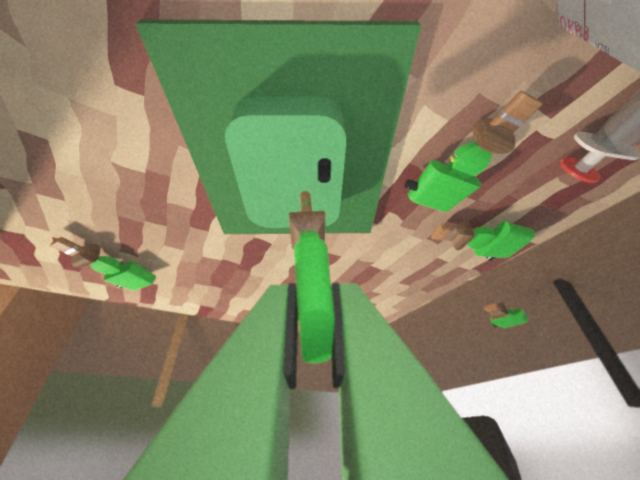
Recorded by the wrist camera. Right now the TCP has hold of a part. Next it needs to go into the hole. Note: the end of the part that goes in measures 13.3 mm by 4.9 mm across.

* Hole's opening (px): (324, 171)
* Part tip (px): (305, 202)
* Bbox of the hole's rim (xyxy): [317, 157, 331, 183]
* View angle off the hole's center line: 38°
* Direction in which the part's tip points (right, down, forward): [-0.09, -0.67, 0.74]
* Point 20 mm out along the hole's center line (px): (325, 199)
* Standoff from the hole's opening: 16 mm
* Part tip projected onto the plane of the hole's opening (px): (305, 179)
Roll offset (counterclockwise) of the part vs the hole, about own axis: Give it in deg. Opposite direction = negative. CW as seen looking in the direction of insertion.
0
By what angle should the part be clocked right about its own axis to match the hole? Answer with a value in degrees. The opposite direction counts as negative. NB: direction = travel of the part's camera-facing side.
0
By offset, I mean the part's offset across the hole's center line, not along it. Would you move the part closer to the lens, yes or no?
Yes
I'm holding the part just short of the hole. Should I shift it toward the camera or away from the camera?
I should shift it toward the camera.
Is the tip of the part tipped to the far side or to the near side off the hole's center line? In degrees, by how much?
10° to the far side
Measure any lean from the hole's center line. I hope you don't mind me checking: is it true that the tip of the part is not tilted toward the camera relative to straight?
Yes
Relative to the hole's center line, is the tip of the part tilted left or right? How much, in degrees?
4° left
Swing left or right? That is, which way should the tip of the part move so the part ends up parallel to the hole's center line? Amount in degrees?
4° right
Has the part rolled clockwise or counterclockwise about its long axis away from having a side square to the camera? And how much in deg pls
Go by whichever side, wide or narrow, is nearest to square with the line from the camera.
2° clockwise
